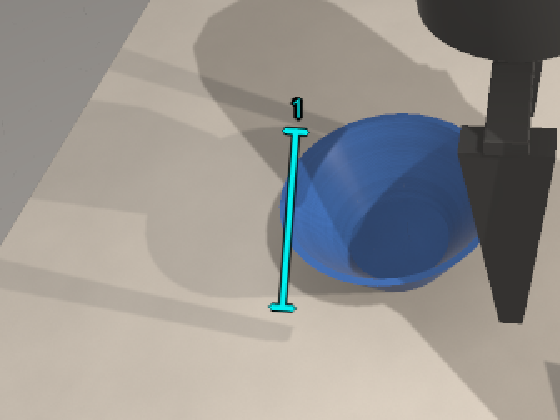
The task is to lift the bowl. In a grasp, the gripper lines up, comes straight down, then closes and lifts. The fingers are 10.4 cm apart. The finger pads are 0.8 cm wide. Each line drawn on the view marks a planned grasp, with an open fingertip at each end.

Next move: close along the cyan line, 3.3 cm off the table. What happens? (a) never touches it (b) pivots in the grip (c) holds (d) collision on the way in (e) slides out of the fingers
e
